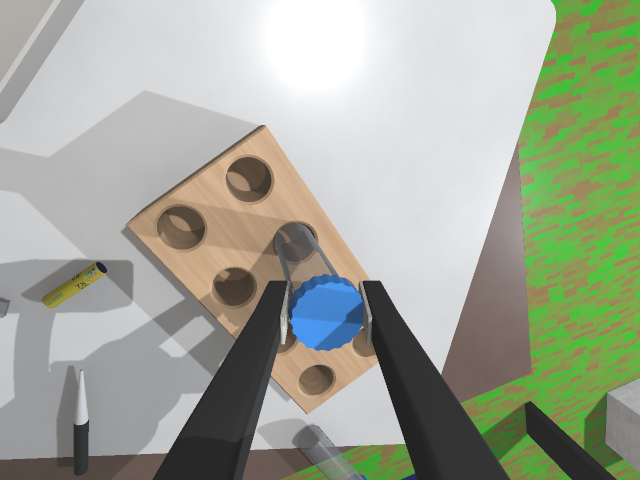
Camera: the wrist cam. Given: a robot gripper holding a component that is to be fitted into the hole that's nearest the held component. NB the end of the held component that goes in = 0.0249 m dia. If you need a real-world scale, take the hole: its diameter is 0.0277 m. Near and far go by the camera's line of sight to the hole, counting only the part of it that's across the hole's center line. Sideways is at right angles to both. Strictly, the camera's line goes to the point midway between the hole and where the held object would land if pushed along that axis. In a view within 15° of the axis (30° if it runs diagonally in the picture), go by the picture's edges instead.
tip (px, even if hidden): (293, 240)
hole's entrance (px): (295, 243)
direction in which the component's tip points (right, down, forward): [-0.21, -0.31, 0.93]
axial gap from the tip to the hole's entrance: 0.4 mm
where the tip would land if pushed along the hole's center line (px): (293, 240)
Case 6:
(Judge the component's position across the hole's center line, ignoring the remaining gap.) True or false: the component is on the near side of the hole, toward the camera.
True
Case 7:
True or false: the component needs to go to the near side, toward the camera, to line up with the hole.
False
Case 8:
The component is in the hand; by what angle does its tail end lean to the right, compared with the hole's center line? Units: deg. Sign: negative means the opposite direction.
-1
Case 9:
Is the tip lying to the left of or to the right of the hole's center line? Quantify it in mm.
0.5 mm left
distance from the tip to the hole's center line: 2.5 mm
